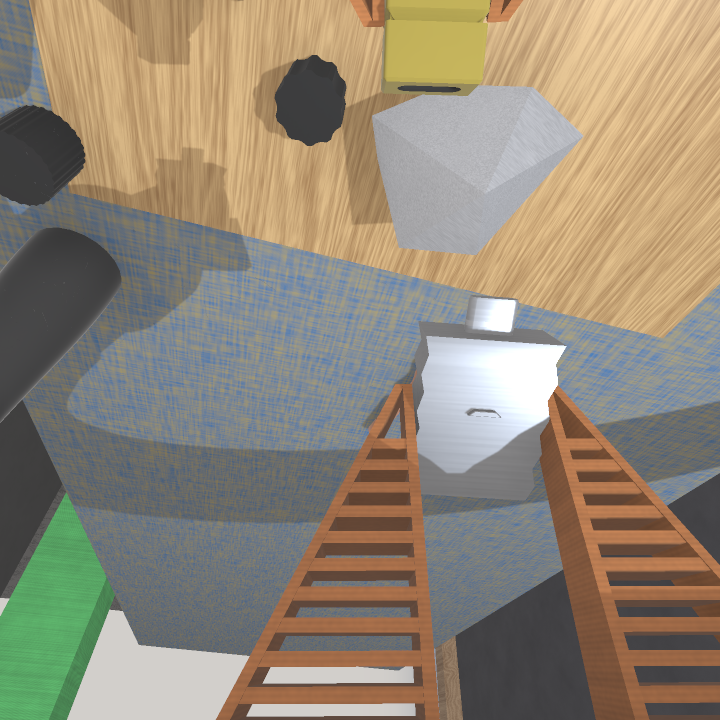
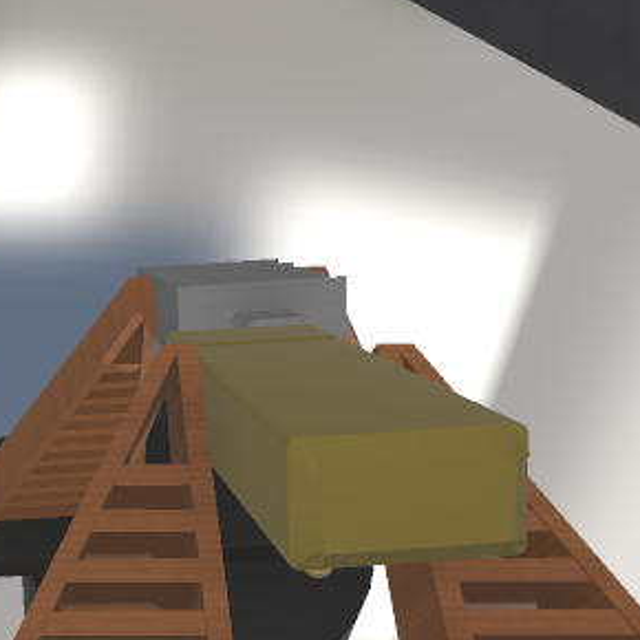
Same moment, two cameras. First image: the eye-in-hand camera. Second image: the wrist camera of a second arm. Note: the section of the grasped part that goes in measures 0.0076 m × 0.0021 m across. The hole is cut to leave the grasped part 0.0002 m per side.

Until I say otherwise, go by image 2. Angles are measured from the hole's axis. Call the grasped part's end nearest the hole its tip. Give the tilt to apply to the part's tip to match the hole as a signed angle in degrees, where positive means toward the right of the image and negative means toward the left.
-2.8°
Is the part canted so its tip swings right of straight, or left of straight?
Right
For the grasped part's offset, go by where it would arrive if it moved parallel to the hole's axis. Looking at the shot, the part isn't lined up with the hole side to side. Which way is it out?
Right
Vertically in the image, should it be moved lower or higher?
Higher
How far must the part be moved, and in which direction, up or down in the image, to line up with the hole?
0.9 mm up
